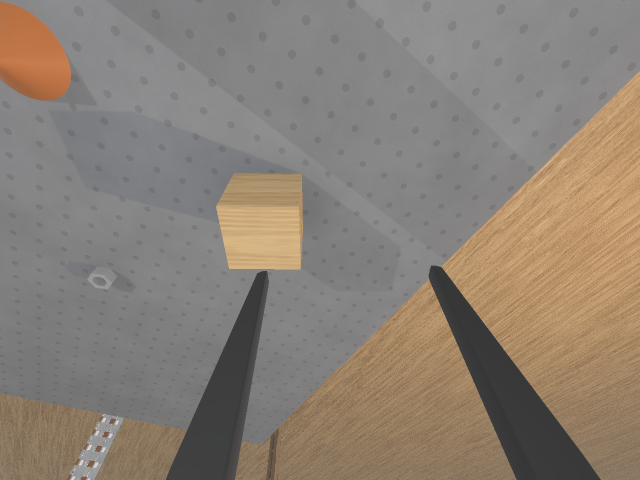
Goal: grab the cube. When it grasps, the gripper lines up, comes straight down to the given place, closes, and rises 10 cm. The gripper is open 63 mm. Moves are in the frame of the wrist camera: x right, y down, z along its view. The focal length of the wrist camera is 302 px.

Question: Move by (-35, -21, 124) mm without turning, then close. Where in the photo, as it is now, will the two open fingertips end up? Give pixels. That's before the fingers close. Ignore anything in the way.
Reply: (251, 231) and (330, 228)

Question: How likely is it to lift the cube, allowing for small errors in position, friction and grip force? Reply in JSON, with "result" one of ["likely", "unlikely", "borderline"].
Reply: {"result": "unlikely"}
